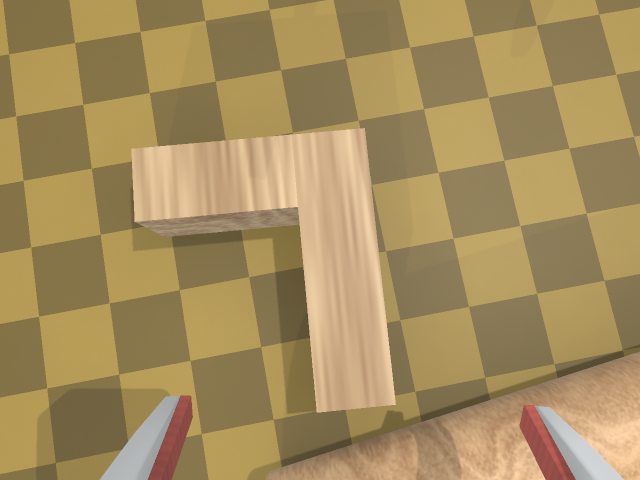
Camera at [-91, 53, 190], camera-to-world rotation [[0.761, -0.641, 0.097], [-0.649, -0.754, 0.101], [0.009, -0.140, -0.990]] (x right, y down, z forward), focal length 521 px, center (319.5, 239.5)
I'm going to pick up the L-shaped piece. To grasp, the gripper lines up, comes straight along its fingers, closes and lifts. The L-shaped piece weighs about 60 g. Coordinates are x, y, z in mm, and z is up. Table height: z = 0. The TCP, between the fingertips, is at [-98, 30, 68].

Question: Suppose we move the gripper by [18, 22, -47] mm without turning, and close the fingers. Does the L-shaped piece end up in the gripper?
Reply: Yes.
